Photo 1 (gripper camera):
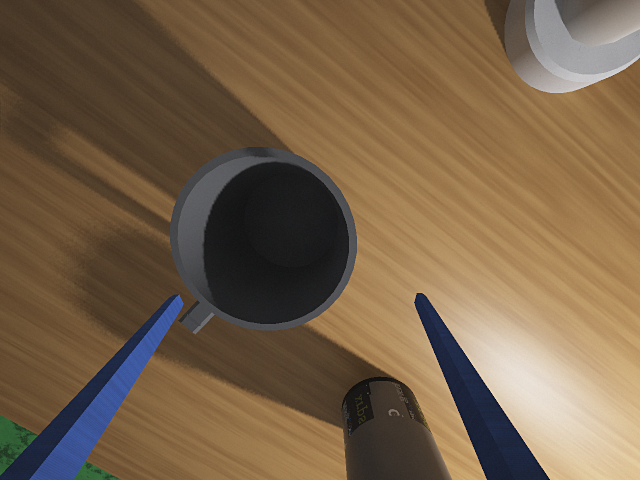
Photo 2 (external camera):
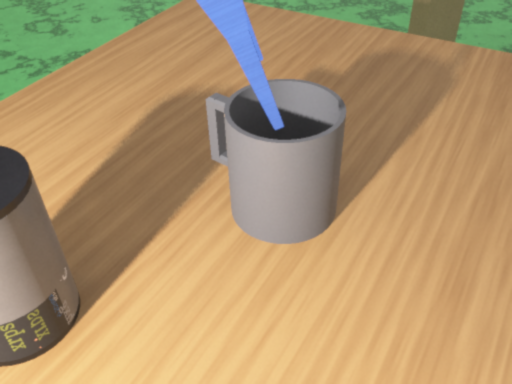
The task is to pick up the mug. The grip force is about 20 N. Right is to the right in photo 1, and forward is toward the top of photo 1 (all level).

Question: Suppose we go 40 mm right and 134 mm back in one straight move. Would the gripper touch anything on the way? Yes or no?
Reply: No
